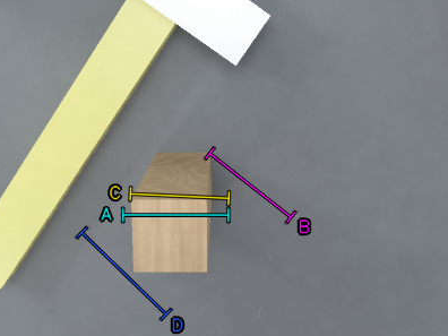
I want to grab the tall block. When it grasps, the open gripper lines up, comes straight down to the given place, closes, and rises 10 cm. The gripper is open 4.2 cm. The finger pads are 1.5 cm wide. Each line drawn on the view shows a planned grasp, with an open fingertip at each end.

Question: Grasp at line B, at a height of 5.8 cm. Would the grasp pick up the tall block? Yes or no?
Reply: No
